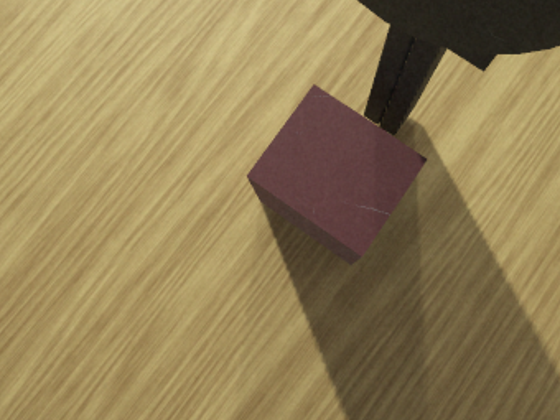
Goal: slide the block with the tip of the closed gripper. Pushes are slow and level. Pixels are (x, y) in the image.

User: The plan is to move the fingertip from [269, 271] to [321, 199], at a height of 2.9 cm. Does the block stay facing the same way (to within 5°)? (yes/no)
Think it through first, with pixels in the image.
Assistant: In the image, it goes mostly up.
The center of mass is at [334, 182].
The push's line passes through the center of mass.
Pushing up, through the center of mass, slides it with almost no turn.
Answer: yes
